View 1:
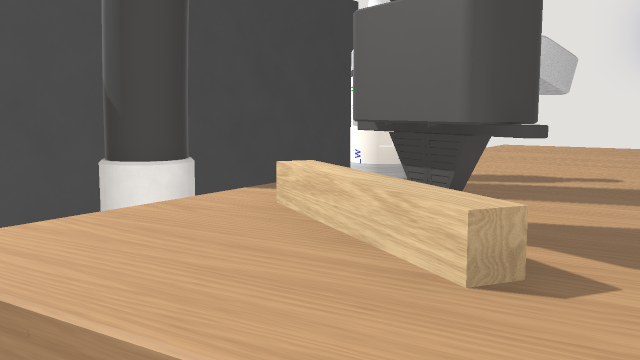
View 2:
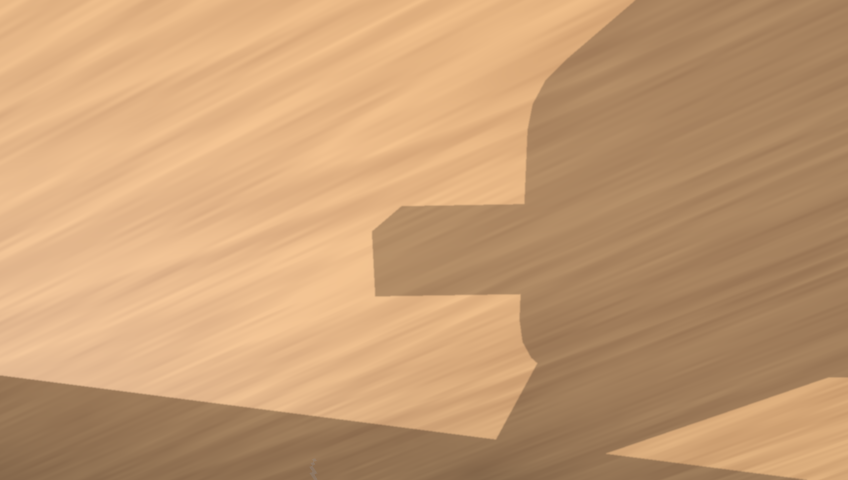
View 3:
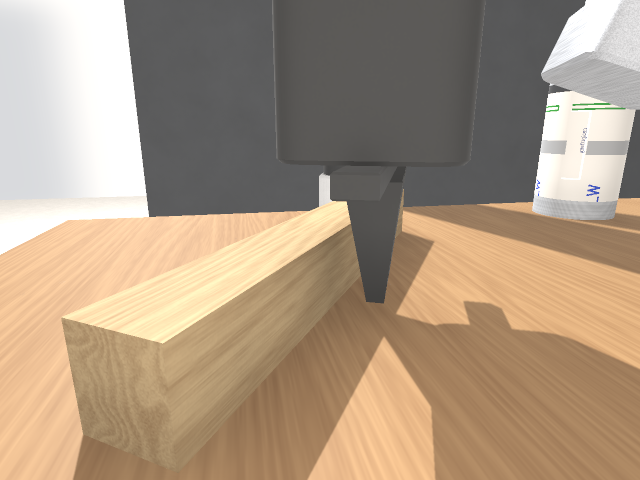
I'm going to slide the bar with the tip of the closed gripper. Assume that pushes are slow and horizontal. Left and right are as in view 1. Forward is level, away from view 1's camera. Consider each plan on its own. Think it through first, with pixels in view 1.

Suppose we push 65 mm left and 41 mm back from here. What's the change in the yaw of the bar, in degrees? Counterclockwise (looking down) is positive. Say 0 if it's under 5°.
Center of mass: (364, 203)
Path: (434, 222) to (317, 238)
Looking along the push, its line passes 28 mm left of the center of mass.
Pushing on the left turns it clockwise.
Answer: -30

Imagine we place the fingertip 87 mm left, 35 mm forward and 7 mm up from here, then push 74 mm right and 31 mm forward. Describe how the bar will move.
Center of mass: (364, 203)
Path: (280, 199) to (396, 192)
Looking along the push, its line passes 42 mm left of the center of mass.
Pushing on the left turns it clockwise.
Answer: It slides, and turns clockwise by about 30° (seen from above).
